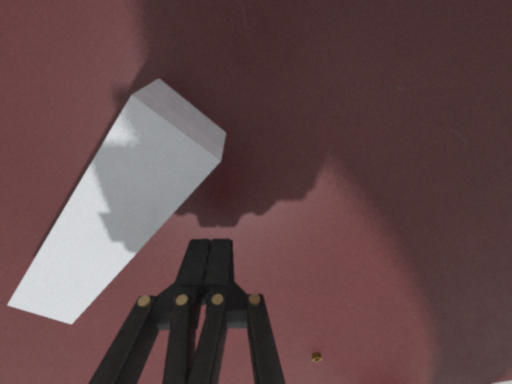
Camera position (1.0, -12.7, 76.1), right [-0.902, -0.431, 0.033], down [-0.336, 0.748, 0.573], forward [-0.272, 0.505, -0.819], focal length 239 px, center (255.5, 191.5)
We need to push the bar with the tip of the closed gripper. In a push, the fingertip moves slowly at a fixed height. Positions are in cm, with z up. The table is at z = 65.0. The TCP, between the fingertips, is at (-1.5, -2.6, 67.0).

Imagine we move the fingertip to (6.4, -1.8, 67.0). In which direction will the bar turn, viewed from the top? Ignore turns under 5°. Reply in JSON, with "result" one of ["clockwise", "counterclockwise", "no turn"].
{"result": "counterclockwise"}
